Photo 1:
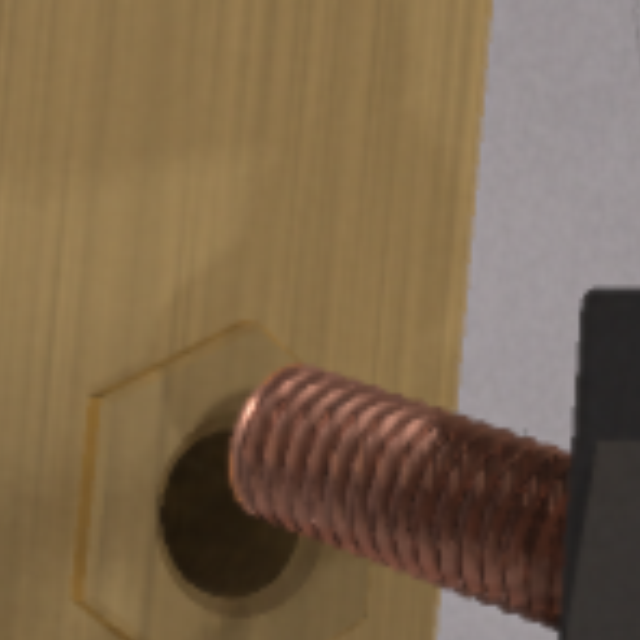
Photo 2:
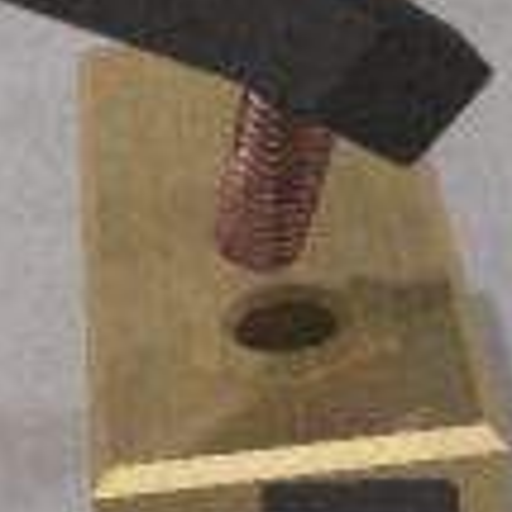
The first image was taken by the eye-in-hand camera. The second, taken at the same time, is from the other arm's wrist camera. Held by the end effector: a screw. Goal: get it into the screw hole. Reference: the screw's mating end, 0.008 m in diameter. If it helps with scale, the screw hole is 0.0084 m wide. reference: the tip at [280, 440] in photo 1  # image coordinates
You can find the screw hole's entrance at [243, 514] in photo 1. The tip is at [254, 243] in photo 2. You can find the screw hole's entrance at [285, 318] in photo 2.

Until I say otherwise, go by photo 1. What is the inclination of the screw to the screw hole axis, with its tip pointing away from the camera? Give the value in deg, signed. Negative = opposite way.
-16

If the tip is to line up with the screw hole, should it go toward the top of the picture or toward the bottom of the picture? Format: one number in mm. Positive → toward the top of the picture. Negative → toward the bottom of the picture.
-4

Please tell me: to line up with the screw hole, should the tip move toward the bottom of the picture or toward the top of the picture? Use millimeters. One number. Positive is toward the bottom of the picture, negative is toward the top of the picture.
4

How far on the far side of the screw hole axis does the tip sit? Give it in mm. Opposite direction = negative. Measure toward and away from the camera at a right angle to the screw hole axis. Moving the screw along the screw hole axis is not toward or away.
-2
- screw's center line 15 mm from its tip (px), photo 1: [530, 529]
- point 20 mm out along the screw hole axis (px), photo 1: [499, 531]
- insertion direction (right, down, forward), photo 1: [-0.68, -0.05, 0.73]
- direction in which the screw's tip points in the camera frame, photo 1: [-0.82, -0.29, 0.49]
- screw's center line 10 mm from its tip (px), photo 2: [281, 147]
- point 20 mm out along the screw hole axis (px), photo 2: [261, 90]
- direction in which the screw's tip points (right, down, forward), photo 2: [-0.23, 0.63, 0.74]
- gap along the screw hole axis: 5 mm
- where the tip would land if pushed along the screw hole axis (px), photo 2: [260, 298]
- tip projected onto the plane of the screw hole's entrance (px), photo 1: [220, 438]

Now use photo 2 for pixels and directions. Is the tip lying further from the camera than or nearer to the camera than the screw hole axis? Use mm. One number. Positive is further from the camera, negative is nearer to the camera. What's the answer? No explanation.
4

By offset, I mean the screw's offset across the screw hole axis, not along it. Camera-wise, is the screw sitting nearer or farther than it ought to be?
farther

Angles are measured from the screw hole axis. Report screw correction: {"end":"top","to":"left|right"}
{"end":"top","to":"left"}

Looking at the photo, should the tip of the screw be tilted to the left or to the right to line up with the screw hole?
To the right.
